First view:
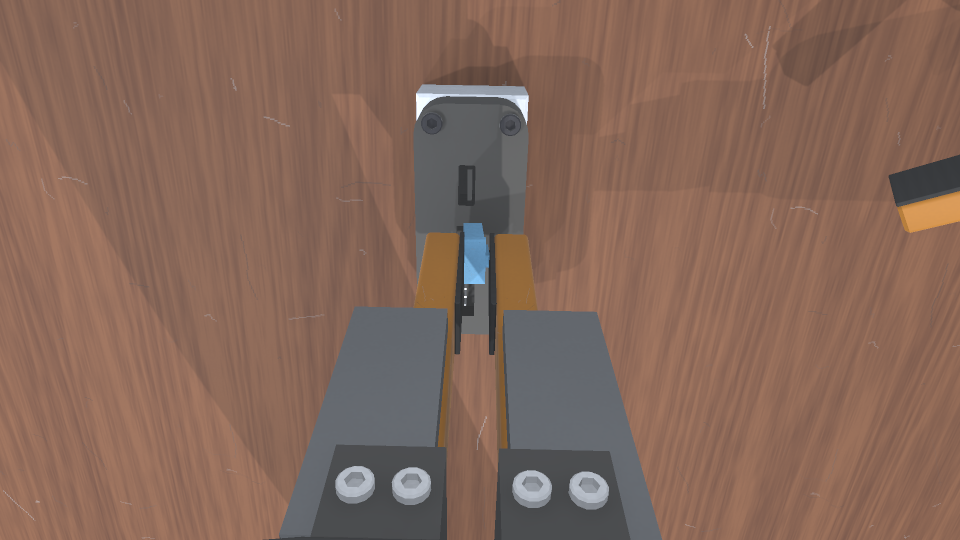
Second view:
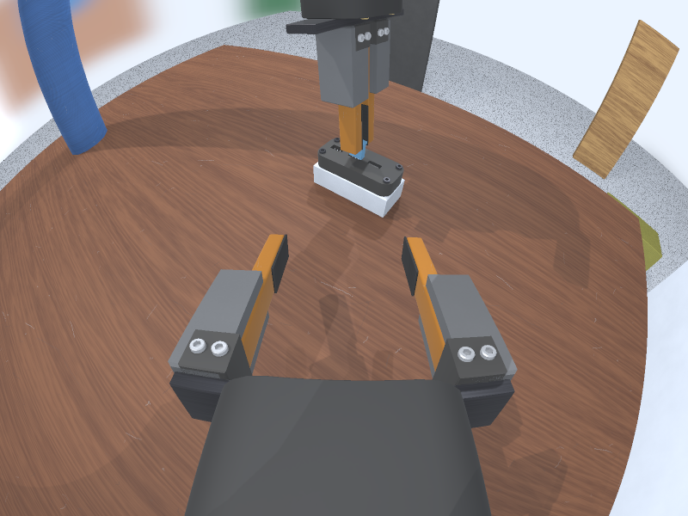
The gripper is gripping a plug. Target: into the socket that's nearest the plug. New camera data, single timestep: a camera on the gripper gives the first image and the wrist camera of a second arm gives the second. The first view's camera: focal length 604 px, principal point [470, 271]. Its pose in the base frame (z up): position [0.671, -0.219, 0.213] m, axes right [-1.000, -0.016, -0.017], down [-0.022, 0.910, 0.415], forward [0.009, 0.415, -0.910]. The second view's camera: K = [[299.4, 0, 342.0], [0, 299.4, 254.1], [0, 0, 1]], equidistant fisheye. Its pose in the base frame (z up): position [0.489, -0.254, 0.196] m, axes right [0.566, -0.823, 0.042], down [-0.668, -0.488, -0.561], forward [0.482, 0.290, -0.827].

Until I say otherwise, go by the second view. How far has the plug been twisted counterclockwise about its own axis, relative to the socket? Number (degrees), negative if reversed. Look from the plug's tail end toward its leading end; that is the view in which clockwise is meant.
0

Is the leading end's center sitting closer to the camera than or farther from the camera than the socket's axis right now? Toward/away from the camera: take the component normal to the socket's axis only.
closer

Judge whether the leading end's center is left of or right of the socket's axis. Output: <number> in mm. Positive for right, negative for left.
1.0
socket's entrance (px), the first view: [465, 244]
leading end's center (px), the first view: [472, 241]
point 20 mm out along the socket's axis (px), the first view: [464, 271]
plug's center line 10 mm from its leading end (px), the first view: [473, 252]
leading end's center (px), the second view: [356, 155]
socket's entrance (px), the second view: [355, 156]
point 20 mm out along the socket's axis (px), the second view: [357, 137]
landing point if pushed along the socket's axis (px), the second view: [356, 158]
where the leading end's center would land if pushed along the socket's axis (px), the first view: [472, 238]
